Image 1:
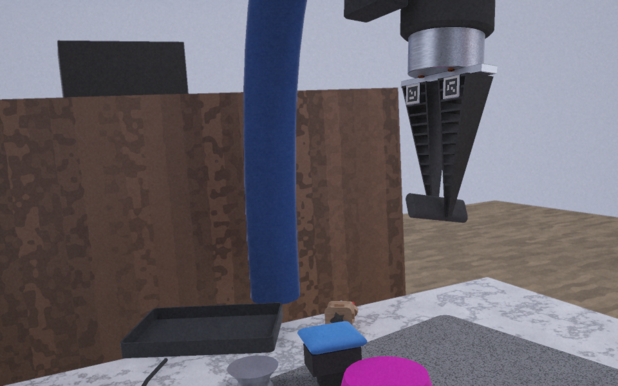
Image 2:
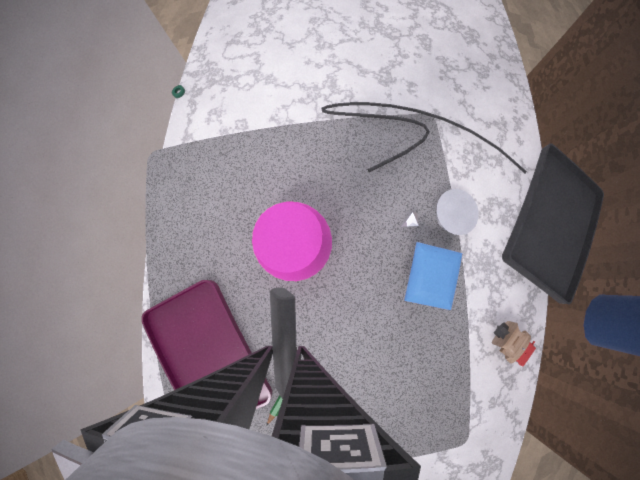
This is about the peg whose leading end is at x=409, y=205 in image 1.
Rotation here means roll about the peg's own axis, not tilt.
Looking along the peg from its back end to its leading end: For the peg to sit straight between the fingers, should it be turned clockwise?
no
